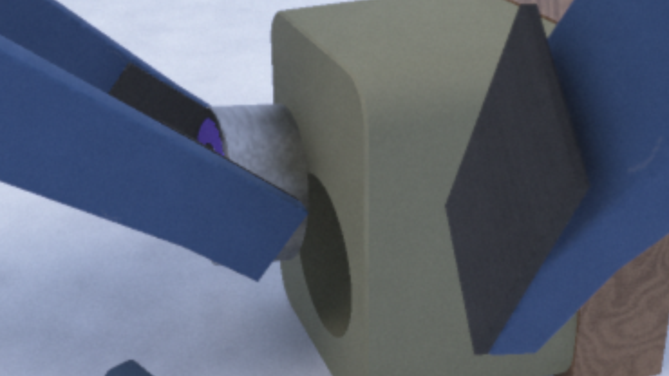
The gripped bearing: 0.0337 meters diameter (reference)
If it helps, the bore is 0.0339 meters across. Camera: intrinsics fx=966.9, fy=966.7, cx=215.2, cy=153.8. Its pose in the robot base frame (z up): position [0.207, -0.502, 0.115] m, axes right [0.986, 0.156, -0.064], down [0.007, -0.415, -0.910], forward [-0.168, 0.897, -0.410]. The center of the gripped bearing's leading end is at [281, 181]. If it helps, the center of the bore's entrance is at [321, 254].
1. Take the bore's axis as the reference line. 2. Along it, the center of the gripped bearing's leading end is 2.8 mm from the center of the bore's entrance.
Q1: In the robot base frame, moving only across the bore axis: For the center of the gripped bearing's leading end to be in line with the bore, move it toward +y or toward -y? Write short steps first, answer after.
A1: Move toward the bottom of the picture ≈ 16.4 mm, along [0.19, -0.45, -0.87]
Move away from the viewer ≈ -10.0 mm, along [-0.34, 0.80, -0.49]
y: 16.4 × -0.45 + -10.0 × 0.8 = -15.4 mm
Final answer: -y
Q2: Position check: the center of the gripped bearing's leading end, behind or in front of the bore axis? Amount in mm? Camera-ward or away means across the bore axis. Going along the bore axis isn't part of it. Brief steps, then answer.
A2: Leading end at [281, 181], bore at [321, 254]
Gap along the axis ≈ 2.8 mm
Pushed straight in, it lands at [294, 179]
Its miss has a component of 13.1 px away from the viewer
Scale that way ≈ 1.31 px/mm
Offset = 13.1 / 1.31 = 10.0 mm
Final answer: Behind, 10.0 mm
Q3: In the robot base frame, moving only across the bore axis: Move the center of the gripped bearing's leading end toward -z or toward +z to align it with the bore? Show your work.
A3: Move toward the bottom of the picture ≈ 16.4 mm, along [0.19, -0.45, -0.87]
Move away from the viewer ≈ -10.0 mm, along [-0.34, 0.80, -0.49]
z: 16.4 × -0.87 + -10.0 × -0.49 = -9.4 mm
Final answer: -z
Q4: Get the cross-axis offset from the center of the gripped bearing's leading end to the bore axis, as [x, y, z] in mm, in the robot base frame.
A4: [6.5, -15.4, -9.4]
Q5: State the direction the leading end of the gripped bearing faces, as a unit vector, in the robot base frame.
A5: [0.91, 0.39, -0.12]
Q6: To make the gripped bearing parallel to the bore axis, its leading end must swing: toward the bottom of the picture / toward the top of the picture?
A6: Up
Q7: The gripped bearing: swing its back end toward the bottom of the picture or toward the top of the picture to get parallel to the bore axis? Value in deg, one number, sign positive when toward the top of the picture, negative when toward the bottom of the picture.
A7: -6
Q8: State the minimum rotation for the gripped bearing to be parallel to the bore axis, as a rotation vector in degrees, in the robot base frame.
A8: [3, -6, 0]
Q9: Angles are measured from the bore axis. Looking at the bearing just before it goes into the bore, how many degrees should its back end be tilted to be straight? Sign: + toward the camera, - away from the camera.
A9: -3°
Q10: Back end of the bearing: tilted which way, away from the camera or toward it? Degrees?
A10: Toward the camera, 3°
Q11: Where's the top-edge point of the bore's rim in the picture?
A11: [306, 173]
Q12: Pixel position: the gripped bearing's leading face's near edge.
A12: [307, 174]
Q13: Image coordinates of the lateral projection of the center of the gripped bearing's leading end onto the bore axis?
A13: [308, 257]
